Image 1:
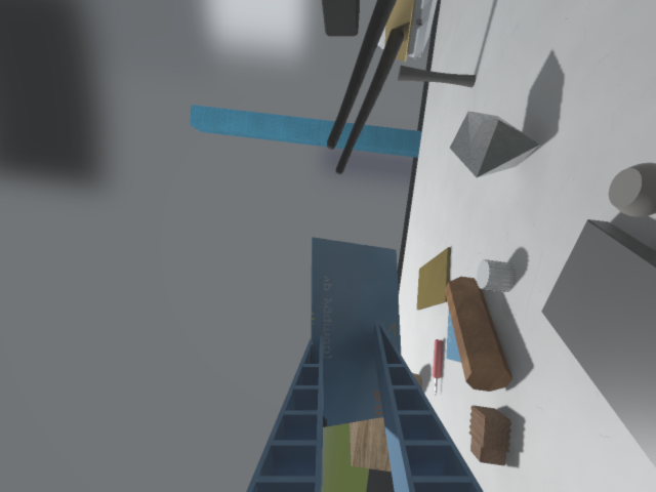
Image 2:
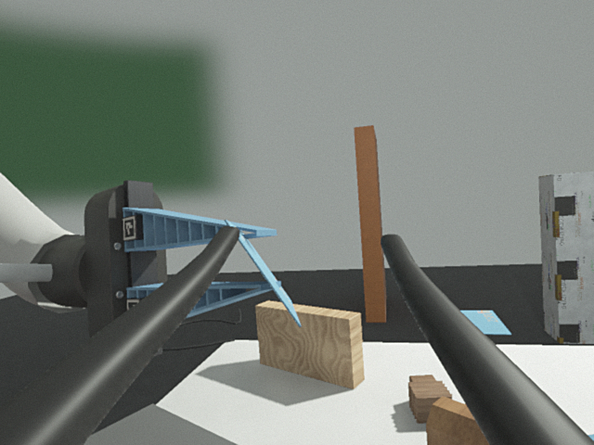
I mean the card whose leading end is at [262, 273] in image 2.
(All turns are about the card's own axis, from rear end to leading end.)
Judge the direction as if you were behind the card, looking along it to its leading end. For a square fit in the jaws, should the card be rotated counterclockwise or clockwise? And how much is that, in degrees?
31 degrees counterclockwise
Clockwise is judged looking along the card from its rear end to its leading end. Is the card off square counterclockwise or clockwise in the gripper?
Clockwise
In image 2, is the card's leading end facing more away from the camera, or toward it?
Toward
